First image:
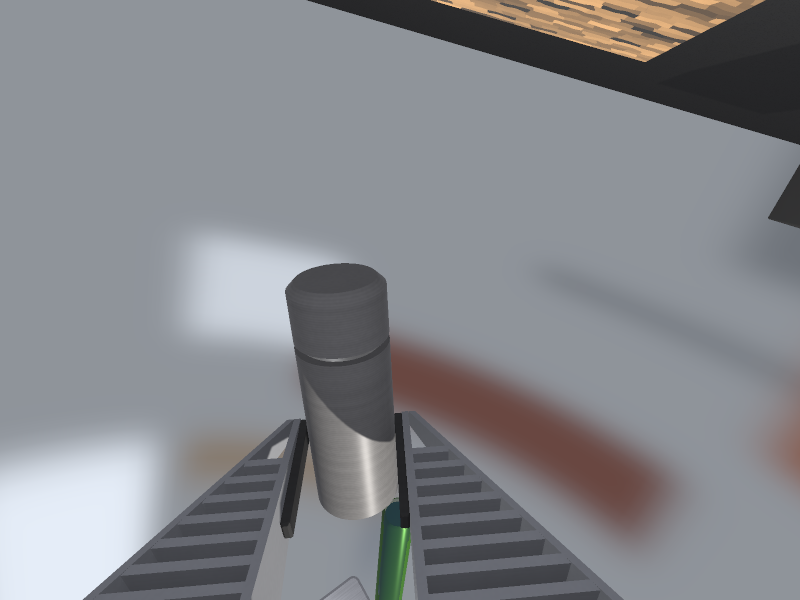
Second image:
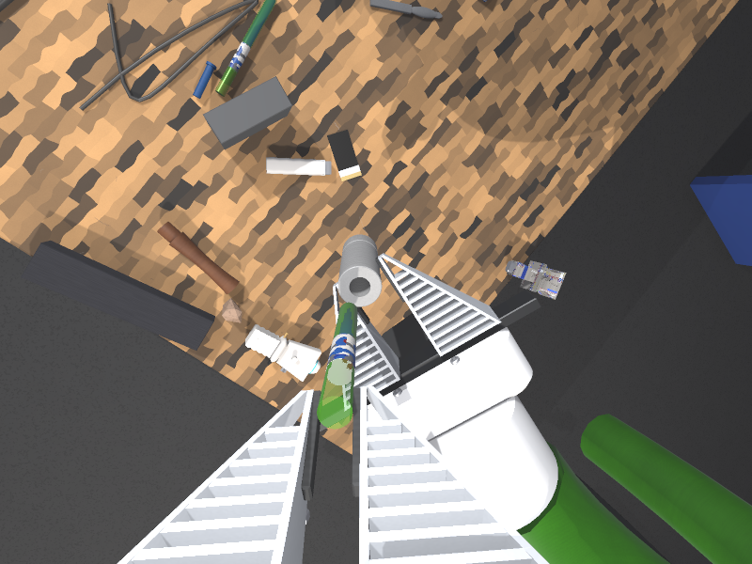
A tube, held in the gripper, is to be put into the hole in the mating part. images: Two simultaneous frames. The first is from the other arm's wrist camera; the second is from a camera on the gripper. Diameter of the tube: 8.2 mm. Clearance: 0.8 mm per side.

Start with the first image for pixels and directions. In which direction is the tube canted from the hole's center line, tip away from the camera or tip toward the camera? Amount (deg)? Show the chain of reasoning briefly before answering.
Tip at (398, 511)
30 mm back along its center line: (391, 571)
If it were straight, that would be at (403, 588)
The difference has a component of 18.0 px away from the camera
At about 3.6 px/mm, that's 18.0 / 3.6 = 5.0 mm
Its tail end leans asin(5.0 / 30) = 10° that way, so its tip points toward the camera
So: 10° toward
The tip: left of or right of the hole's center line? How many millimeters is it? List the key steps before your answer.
Tip at (398, 511), hole at (358, 486)
Gap along the axis ≈ 3.5 mm
Pushed straight in, it lands at (398, 501)
Its miss has a component of 38.3 px right
Scale that way ≈ 4.06 px/mm
Offset = 38.3 / 4.06 = 9.4 mm
So: 9.4 mm right
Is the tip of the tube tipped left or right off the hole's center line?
right
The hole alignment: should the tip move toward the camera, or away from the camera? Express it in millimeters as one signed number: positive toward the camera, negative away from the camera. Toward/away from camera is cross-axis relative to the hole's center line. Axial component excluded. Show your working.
The first image: tip at (398, 511), hole at (358, 486)
The second image: tip at (348, 310), hole at (359, 287)
Let g be the gap along the axis, d the offset away from the first image's camera, and s the offset to the right in the first image
s ≈ 9.4 mm
In the first image it looks 7.3 mm out along the axis: 0.68 g - 0.73 d + 0.04 s = 7.3
In the second image it looks -5.0 mm across the axis (right is positive): -0.51 d - 0.86 s = -5.0
Solving: g = 3.7 mm, d = -6.0 mm
So: -6.0
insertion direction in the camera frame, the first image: [-0.03, -0.91, -0.41]
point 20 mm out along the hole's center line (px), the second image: (359, 305)
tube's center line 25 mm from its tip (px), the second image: (346, 326)
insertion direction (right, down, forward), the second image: [-0.05, -0.36, 0.93]
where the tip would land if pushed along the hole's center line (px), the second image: (349, 307)
